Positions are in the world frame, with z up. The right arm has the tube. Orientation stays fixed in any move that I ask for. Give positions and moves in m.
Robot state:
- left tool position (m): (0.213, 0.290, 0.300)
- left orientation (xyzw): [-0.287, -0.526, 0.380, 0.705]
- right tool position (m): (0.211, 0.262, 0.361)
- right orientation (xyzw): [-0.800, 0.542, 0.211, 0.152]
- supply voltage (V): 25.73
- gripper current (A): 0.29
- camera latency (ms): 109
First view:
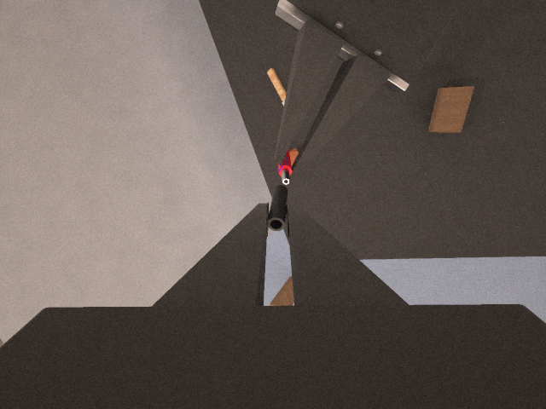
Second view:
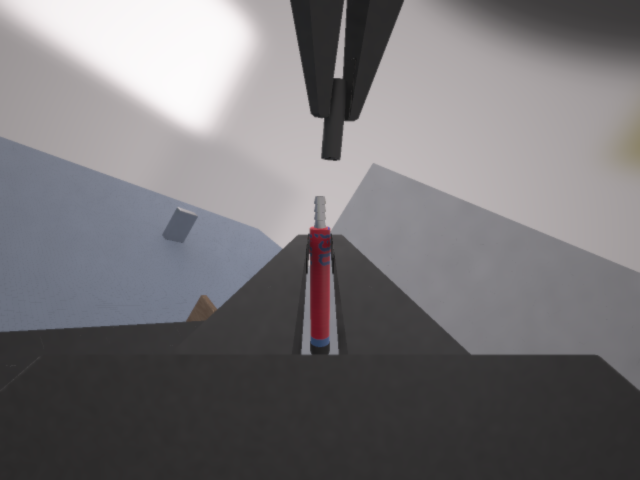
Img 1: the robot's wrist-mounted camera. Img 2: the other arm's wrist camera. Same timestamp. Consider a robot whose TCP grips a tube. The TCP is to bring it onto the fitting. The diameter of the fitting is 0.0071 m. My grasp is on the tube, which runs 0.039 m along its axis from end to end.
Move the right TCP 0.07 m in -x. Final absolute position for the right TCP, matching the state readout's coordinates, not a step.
(0.141, 0.262, 0.361)
